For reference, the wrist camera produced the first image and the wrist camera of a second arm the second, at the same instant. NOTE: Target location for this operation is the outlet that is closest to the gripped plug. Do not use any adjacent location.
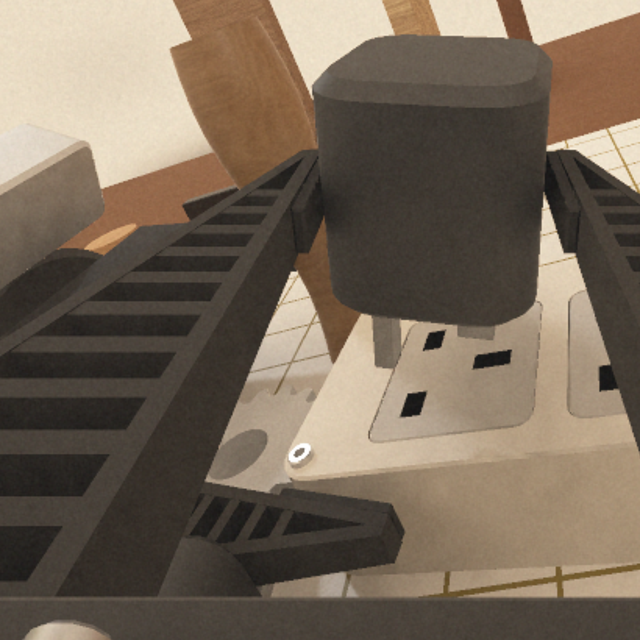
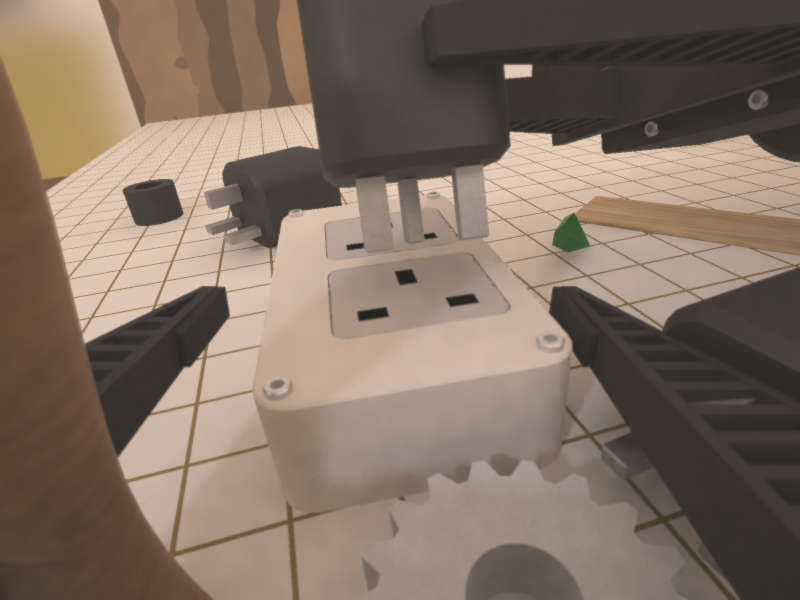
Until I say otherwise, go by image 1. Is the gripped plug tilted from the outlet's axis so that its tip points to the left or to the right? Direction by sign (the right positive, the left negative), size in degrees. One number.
-18
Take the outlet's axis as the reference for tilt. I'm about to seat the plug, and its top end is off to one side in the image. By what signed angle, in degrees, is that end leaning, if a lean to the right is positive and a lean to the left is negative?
18°
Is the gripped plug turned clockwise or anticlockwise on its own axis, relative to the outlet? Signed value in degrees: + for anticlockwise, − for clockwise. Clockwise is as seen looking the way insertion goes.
1
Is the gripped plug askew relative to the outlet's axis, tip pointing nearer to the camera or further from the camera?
Further
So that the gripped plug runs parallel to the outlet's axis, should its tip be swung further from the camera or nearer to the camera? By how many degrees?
9° nearer
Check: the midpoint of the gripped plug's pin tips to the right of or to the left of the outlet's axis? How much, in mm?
1 mm left
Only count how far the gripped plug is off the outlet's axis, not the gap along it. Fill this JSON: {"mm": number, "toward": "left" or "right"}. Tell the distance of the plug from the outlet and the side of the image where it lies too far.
{"mm": 1, "toward": "left"}
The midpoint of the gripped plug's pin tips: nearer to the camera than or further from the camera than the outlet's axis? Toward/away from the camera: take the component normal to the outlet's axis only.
Nearer
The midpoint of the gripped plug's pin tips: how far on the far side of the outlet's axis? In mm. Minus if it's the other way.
-3
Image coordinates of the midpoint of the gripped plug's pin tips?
(443, 330)
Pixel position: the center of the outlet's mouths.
(461, 364)
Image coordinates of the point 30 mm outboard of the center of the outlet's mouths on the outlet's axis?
(417, 255)
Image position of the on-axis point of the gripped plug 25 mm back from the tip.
(442, 232)
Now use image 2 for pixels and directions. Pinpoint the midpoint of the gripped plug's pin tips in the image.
(419, 243)
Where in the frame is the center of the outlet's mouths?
(410, 289)
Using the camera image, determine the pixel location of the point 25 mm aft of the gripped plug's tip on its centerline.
(407, 139)
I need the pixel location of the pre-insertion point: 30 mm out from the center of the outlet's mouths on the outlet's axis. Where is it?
(401, 173)
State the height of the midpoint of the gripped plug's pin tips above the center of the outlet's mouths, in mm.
12
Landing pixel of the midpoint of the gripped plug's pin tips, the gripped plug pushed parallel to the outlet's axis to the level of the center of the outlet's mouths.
(422, 286)
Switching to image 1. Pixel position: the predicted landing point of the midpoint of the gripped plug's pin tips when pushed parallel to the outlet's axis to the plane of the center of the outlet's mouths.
(460, 373)
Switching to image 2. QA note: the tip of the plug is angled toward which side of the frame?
Right
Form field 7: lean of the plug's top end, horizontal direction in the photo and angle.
Left, 3°
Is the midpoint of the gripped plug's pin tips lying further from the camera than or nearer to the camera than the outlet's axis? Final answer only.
Further
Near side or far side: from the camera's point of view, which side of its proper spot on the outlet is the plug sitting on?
Far side
